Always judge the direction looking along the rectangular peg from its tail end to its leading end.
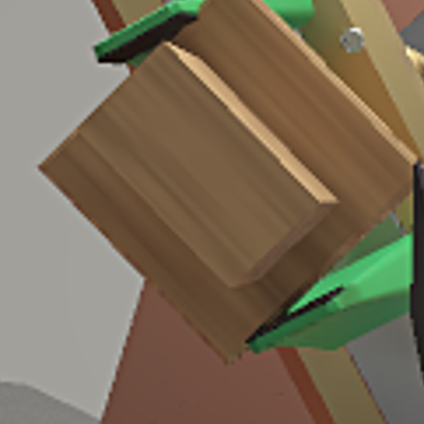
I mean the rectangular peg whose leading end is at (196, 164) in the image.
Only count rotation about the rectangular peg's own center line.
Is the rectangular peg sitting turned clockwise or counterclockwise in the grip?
clockwise

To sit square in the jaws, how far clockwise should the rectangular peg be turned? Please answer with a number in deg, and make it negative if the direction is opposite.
-16
